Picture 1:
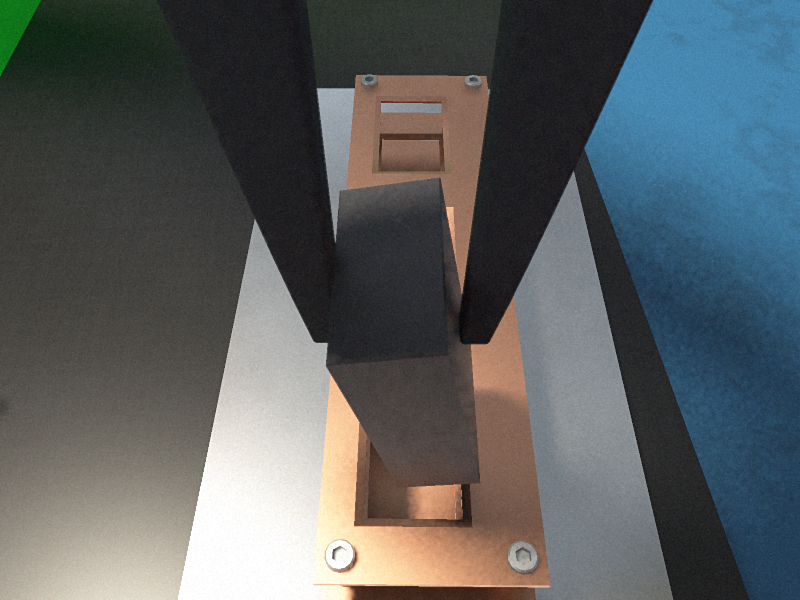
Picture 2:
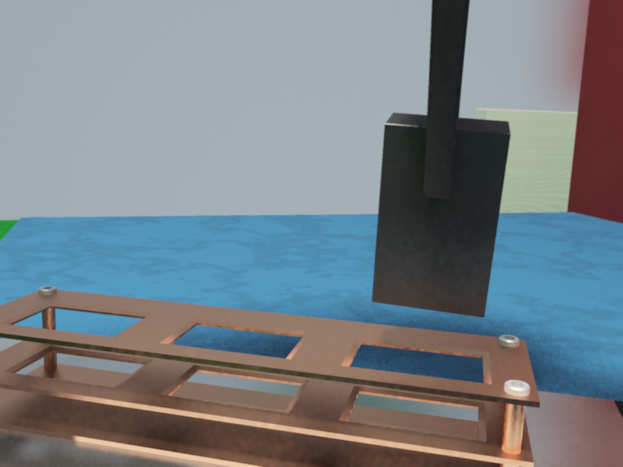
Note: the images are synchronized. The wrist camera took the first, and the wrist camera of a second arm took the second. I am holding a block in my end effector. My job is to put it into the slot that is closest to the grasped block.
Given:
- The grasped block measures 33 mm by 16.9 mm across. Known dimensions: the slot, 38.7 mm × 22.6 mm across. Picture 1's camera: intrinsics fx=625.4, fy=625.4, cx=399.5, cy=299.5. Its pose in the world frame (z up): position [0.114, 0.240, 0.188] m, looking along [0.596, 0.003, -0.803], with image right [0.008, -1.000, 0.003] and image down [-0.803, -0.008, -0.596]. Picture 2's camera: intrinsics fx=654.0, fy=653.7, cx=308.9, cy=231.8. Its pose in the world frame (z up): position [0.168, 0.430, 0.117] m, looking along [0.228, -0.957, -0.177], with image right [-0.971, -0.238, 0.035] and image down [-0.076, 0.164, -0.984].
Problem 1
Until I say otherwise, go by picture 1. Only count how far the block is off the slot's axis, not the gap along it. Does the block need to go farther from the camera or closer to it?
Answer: Farther from the camera, by 1.4 mm.
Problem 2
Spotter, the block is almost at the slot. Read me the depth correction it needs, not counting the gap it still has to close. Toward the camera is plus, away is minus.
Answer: -1.4 mm
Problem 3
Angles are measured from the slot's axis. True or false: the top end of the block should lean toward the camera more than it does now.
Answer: False
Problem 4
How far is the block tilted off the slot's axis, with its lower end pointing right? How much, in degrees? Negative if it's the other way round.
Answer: +10.4
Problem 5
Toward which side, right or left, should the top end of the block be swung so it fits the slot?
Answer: right
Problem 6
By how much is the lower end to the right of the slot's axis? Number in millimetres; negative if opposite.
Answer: +5.1
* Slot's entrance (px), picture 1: (412, 438)
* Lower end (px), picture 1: (436, 411)
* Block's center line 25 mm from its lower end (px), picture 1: (418, 356)
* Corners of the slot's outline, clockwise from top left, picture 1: (369, 369), (455, 369), (463, 518), (363, 517)
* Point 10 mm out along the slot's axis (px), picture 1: (413, 419)
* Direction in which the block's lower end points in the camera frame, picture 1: [0.18, 0.55, 0.81]
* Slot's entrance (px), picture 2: (418, 358)
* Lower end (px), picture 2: (429, 297)
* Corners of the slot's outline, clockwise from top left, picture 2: (361, 339), (482, 353), (484, 380), (349, 364)
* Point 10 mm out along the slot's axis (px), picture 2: (420, 327)
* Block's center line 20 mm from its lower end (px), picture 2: (435, 237)
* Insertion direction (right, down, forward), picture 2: [-0.03, 0.98, 0.18]
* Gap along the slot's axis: 18.1 mm
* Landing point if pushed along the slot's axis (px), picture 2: (425, 353)
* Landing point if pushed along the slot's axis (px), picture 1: (433, 445)
